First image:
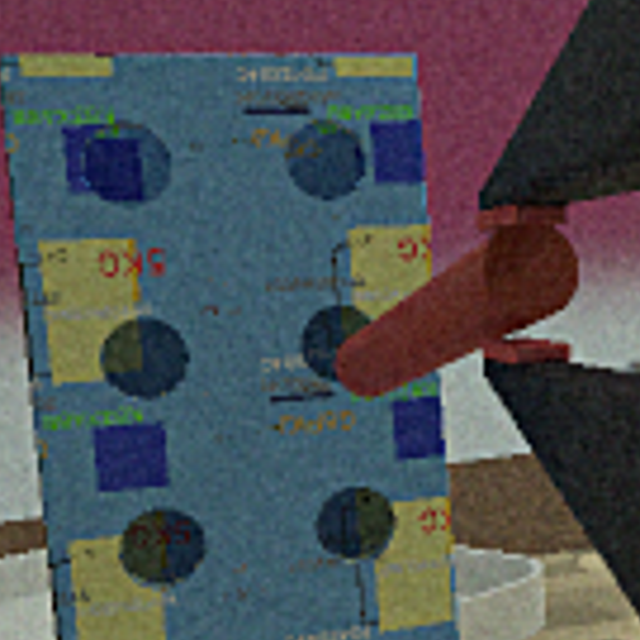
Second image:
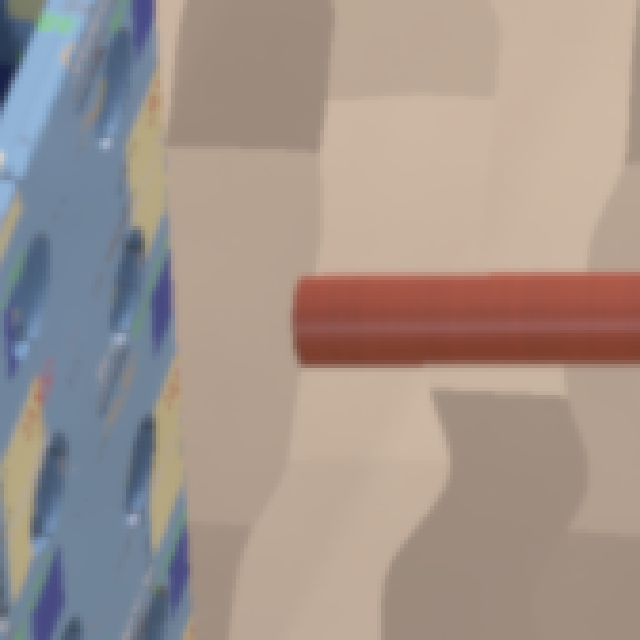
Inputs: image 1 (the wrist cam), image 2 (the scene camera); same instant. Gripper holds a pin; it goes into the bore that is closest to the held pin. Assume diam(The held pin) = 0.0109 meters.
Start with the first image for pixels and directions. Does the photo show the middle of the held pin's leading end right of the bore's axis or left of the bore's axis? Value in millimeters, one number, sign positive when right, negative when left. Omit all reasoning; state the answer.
+1.9
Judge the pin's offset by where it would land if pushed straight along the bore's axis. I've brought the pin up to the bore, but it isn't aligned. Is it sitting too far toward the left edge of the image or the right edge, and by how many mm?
The right edge, 1.9 mm
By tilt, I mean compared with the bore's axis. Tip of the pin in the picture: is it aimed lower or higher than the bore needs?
lower
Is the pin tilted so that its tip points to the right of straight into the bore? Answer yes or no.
no
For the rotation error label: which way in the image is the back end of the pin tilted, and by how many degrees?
Right, 4°
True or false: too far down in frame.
True
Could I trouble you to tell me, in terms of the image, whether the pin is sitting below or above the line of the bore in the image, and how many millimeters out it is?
Below, 2.7 mm
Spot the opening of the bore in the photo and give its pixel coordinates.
[341, 344]
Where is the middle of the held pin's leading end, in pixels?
[368, 365]
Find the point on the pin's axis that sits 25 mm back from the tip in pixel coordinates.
[403, 344]
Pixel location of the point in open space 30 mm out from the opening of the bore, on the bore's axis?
[363, 351]
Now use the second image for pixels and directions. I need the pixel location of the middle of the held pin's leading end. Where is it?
[303, 321]
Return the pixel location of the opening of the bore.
[128, 285]
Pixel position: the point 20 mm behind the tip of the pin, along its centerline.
[468, 319]
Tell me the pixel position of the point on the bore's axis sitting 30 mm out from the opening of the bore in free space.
[374, 328]
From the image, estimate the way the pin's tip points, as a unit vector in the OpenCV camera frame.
[-0.98, 0.01, 0.21]
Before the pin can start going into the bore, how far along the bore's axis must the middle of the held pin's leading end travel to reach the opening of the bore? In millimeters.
21.0 mm
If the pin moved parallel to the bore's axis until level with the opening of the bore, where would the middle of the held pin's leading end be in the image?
[133, 291]
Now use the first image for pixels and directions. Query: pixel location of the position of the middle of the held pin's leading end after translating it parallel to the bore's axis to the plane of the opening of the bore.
[352, 359]
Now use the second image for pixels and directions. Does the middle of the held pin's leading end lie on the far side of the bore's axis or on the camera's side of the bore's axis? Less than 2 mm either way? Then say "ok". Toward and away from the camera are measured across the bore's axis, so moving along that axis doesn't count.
Far side
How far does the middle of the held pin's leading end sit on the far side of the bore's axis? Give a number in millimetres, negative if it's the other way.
+3.2
